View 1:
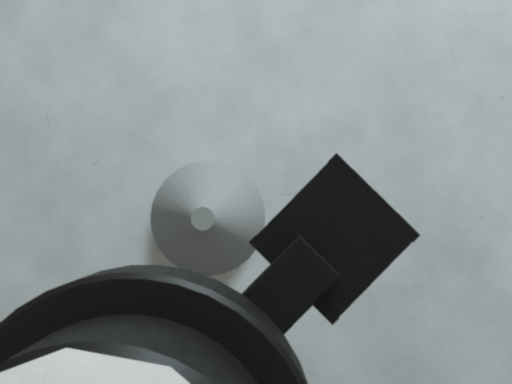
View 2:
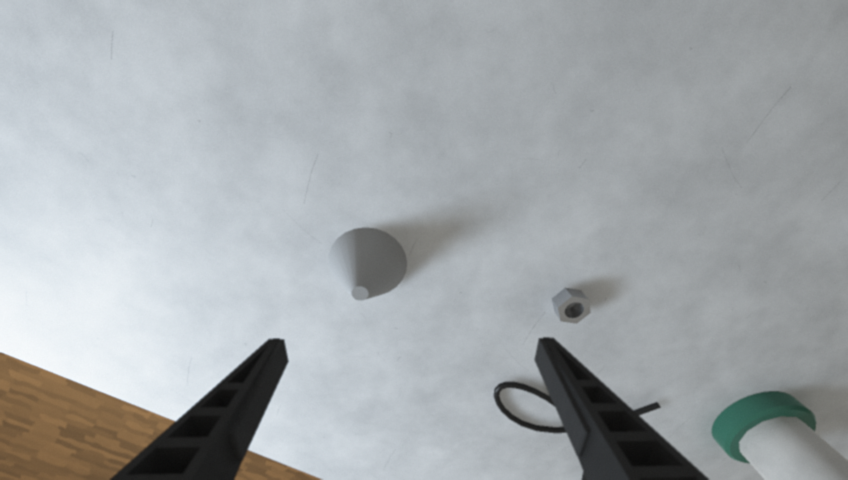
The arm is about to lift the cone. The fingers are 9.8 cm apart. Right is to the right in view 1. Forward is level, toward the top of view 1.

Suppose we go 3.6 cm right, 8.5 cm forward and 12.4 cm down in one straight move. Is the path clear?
No.
